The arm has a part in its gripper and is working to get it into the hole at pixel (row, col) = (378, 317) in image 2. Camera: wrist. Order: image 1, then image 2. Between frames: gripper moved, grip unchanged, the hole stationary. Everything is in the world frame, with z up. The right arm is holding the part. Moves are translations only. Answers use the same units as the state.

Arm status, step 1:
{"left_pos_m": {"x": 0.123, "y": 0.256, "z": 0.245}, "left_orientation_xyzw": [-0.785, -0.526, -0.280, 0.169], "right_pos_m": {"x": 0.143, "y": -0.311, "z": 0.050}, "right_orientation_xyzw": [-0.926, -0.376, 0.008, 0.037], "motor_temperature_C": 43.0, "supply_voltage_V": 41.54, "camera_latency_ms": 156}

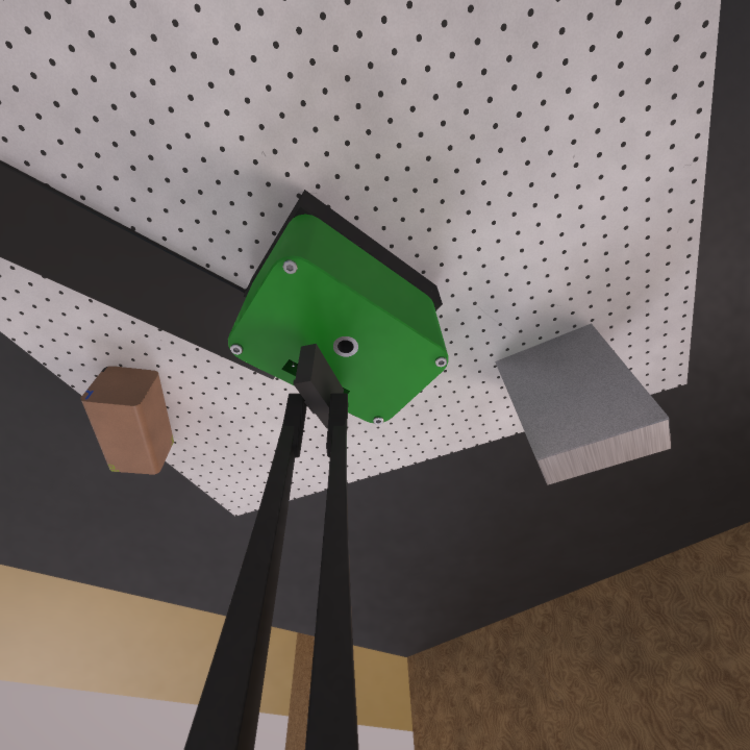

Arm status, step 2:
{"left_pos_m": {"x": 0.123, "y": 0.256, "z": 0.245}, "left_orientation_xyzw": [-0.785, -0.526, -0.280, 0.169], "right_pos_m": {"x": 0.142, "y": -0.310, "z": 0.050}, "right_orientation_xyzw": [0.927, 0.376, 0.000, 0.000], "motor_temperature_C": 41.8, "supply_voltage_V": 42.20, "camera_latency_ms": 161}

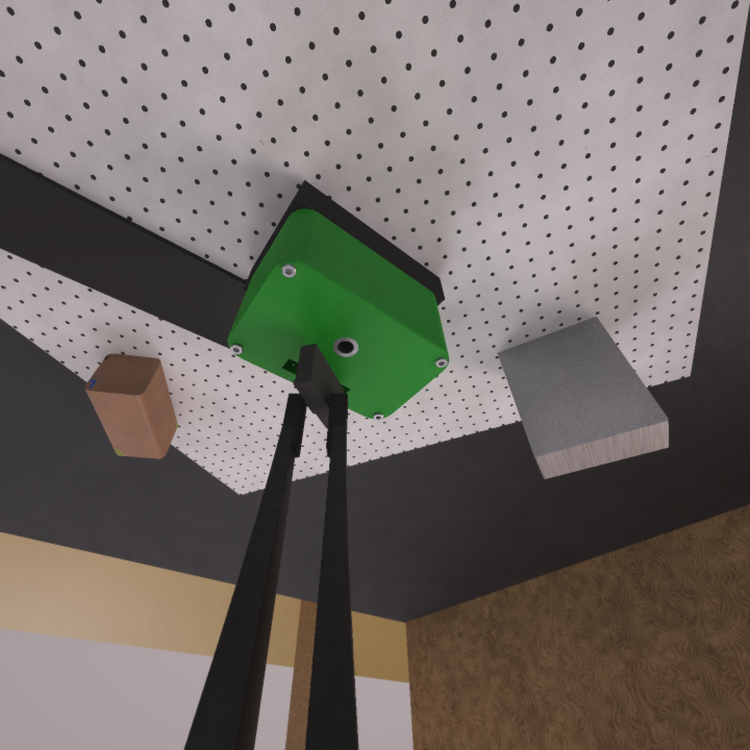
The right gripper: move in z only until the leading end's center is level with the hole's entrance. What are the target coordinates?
{"x": 0.142, "y": -0.310, "z": 0.046}
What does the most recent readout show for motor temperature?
41.8 C
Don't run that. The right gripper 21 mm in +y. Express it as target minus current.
{"x": 0.000, "y": 0.021, "z": 0.000}
